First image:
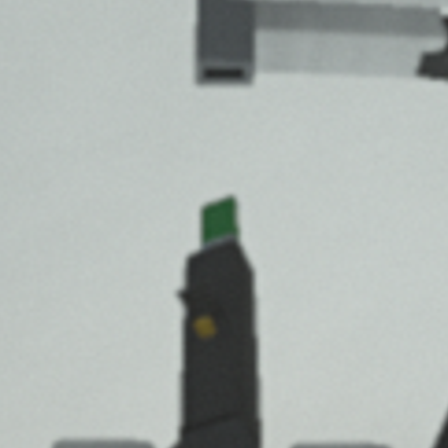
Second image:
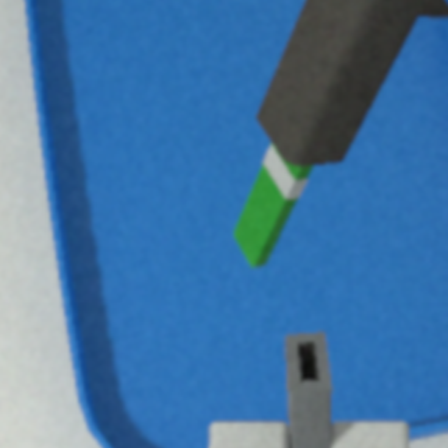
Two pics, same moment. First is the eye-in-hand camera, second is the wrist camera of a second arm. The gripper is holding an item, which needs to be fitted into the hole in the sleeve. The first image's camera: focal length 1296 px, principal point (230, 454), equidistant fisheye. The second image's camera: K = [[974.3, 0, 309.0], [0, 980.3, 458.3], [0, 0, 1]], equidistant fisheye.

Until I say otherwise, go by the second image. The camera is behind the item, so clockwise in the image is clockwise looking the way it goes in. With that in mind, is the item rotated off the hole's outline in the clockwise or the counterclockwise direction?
It's rotated off in the counterclockwise direction.
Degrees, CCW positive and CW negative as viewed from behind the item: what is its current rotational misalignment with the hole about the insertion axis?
23°
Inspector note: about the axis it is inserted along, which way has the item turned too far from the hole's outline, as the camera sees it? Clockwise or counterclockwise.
counterclockwise
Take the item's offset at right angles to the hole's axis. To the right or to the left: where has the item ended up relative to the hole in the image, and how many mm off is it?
To the left, 5.9 mm
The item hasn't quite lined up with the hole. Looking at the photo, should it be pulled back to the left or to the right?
It should be pulled back to the right.
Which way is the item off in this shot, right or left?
It's off to the left.
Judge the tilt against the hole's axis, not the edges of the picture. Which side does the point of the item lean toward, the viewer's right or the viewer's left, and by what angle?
The viewer's left, 21°
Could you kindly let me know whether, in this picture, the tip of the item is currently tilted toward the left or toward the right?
The tip is tilted toward the left.
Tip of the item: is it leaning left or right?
Left.
